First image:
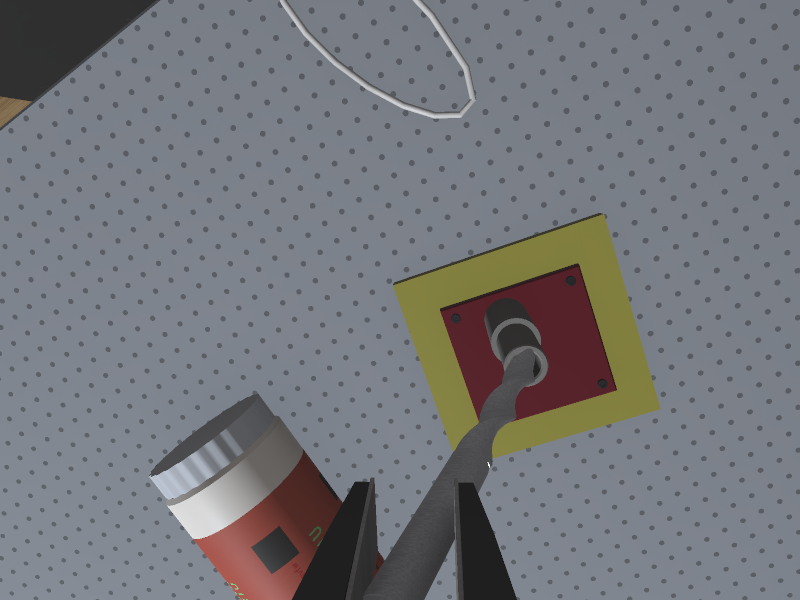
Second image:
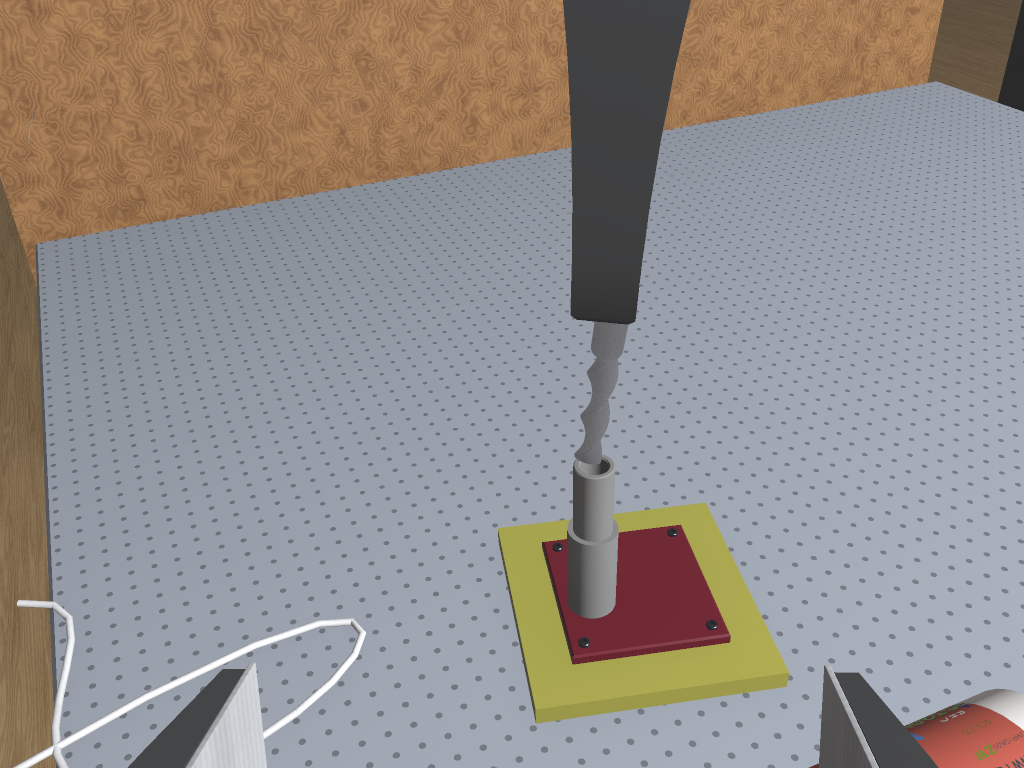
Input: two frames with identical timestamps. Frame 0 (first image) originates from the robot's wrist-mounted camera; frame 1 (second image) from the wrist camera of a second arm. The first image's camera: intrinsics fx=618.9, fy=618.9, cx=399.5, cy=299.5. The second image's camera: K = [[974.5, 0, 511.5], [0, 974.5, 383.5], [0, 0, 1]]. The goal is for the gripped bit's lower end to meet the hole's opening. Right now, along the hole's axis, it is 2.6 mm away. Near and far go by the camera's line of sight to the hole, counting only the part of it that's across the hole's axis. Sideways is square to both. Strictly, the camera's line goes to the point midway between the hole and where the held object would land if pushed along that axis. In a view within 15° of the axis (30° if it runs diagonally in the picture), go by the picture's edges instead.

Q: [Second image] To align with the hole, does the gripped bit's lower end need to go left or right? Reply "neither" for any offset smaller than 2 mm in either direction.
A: Right

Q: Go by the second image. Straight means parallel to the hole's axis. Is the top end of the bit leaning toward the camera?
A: Yes

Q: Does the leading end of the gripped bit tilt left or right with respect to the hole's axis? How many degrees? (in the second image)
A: 5 degrees left

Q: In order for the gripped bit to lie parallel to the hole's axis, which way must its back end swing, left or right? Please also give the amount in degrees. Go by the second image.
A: 5 degrees left
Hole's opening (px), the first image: x=526, y=366
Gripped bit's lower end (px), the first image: x=528, y=361
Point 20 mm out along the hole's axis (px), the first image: x=535, y=386
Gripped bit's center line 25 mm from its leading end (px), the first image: x=508, y=395
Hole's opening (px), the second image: x=594, y=465
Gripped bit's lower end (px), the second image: x=587, y=458
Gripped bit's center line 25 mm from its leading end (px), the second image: x=594, y=418
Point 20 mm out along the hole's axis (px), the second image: x=595, y=418
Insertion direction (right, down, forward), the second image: [0.03, 0.84, 0.55]
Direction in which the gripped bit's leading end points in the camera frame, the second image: [-0.03, 0.58, 0.81]
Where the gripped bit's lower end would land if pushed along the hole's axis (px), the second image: x=587, y=464
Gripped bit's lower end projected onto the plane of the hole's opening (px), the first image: x=526, y=359
